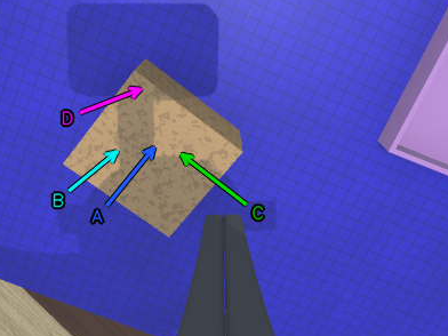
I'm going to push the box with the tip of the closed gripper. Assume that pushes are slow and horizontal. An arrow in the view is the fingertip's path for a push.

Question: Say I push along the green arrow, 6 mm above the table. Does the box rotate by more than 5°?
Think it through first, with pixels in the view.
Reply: The push goes from [245, 203] to [182, 154].
In the view, it goes mostly left.
The center of mass is at [157, 145]. Projected to the push's height, it's at [160, 137].
The push's line passes through the center of mass.
Pushing left, through the center of mass, slides it with almost no turn.
Answer: No
